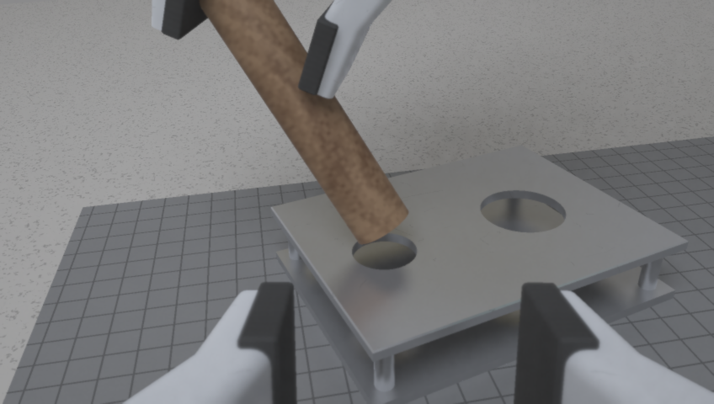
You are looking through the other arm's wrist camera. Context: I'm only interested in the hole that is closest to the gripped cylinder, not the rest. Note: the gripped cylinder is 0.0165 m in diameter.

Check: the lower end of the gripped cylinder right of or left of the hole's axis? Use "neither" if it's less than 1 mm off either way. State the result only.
neither
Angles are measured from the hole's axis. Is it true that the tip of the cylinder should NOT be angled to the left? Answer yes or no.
no
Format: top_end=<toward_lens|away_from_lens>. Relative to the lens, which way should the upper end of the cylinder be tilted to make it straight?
top_end=toward_lens
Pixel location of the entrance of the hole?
(384, 250)
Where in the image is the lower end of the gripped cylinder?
(383, 226)
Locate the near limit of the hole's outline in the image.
(384, 269)
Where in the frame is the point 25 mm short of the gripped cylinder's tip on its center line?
(334, 151)
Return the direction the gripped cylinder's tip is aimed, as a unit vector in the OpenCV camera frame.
[0.54, 0.82, 0.21]
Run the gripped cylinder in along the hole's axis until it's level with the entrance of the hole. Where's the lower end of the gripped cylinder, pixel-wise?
(383, 249)
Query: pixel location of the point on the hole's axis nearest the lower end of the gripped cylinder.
(384, 227)
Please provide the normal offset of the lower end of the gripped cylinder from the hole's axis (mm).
0.7
